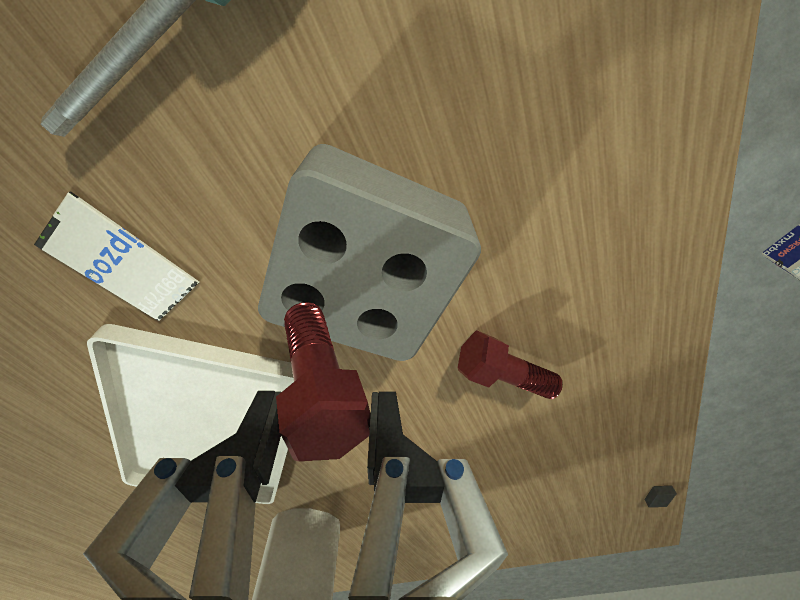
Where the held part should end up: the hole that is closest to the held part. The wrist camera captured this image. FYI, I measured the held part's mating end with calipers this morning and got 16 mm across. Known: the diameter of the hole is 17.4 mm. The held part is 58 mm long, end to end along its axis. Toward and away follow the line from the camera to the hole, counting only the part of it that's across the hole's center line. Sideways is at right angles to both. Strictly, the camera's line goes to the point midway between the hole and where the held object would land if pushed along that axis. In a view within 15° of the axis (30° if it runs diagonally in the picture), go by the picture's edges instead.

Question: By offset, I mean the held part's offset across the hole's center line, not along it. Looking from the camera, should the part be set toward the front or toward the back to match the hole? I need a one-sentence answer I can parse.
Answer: It should be set toward the front.
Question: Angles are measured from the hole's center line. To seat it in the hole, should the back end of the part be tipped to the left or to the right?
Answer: left
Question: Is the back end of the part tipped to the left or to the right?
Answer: right
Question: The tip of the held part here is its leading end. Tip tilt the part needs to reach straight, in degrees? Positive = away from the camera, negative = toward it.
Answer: -9°
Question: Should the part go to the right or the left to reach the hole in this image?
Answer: The left
